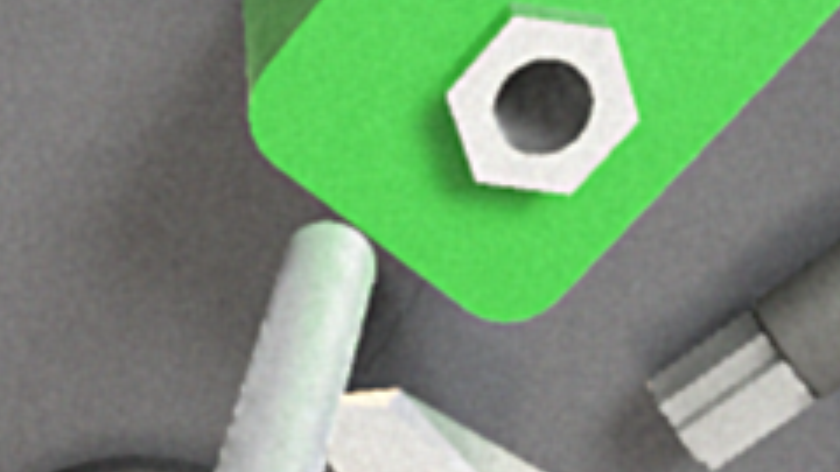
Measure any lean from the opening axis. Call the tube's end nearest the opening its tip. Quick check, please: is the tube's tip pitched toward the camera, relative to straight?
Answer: Yes
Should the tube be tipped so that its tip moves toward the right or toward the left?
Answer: Its tip should move toward the left.
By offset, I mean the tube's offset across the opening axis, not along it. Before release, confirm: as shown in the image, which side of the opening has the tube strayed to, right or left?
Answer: Left
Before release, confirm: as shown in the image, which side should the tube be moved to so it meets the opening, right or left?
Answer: Right
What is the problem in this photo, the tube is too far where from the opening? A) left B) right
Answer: A
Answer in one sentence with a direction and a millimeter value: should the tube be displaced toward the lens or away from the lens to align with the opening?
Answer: It should be displaced 5 mm toward the lens.
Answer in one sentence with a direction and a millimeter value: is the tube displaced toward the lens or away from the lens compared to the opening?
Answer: It is displaced 5 mm away from the lens.
